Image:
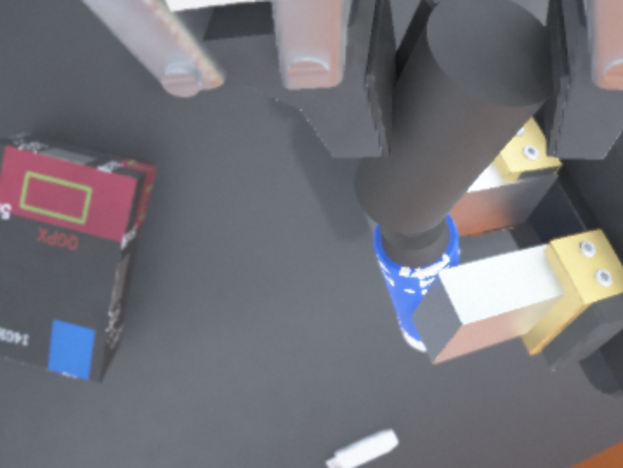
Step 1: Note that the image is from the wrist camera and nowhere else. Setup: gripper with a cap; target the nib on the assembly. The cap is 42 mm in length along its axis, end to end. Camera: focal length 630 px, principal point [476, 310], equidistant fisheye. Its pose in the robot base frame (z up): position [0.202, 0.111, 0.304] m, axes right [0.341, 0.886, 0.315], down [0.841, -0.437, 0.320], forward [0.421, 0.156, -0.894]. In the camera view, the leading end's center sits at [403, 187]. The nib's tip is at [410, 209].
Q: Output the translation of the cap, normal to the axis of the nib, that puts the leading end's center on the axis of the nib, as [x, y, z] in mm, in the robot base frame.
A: [-1.6, 1.0, -1.4]

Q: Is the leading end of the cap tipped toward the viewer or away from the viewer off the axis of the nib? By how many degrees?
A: away, 7°

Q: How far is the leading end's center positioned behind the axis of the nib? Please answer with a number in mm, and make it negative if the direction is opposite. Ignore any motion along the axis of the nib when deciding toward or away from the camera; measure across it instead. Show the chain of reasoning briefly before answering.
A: Leading end at [403, 187], nib at [410, 209]
Gap along the axis ≈ 12.8 mm
Pushed straight on, it lands at [410, 219]
Its miss has a component of 10.2 px toward the viewer
Scale that way ≈ 4.46 px/mm
Offset = 10.2 / 4.46 = 2.3 mm
Final answer: -2.3

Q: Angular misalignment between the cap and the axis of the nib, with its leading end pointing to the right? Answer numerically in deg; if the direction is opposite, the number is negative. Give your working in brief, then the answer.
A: Leading end at [403, 187]
30 mm back along its center line: [463, 95]
If it were straight, that would be at [384, 80]
The difference has a component of 75.5 px to the right
At about 7.28 px/mm, that's 75.5 / 7.28 = 10.4 mm
Its back end leans asin(10.4 / 30) = 20° that way, so its leading end points to the left
Final answer: -20

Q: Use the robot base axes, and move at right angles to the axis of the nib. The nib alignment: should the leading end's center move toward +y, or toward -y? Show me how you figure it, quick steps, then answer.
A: Move to the right ≈ 0.4 mm, along [0.20, 0.96, 0.18]
Move away from the viewer ≈ 2.3 mm, along [-0.72, 0.27, -0.64]
y: 0.4 × 0.96 + 2.3 × 0.27 = 1.0 mm
Final answer: +y
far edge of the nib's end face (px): [408, 199]
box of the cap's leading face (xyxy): [354, 143, 451, 234]
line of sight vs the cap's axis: 30°
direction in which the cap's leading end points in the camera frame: [-0.37, 0.26, 0.89]
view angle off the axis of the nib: 29°
